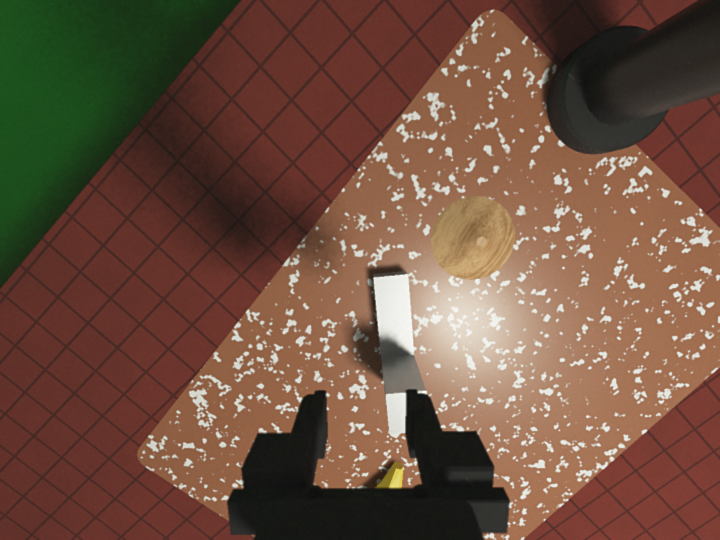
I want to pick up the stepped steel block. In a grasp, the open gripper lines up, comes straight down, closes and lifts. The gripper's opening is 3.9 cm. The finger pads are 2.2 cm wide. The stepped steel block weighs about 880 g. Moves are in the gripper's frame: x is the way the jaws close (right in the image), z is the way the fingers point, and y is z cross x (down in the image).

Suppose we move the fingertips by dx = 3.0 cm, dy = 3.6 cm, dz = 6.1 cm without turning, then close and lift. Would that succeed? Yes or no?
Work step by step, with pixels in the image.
Open fingertips: (381, 403) and (436, 402)
Their height above the table: 8.5 cm
Way in: clear.
Between the pads: nothing. They close 1.0 cm short of it.
Answer: No

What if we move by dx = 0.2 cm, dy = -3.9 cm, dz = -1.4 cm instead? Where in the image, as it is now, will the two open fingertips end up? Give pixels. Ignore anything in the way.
(324, 353) and (414, 352)

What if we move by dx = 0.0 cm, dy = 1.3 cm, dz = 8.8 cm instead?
(340, 356) and (390, 355)

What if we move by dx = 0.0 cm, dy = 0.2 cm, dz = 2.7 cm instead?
(332, 386) and (399, 386)

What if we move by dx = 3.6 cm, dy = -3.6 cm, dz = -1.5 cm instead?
(403, 359) and (493, 358)
